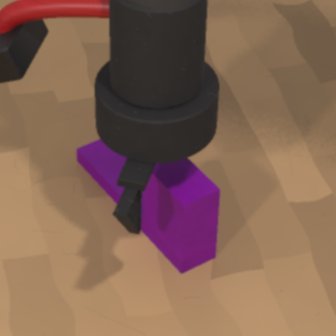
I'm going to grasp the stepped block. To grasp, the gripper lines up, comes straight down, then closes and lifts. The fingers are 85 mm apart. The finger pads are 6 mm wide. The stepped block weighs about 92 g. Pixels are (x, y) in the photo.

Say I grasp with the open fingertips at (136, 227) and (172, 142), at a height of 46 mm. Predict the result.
It slips out as the fingers close.
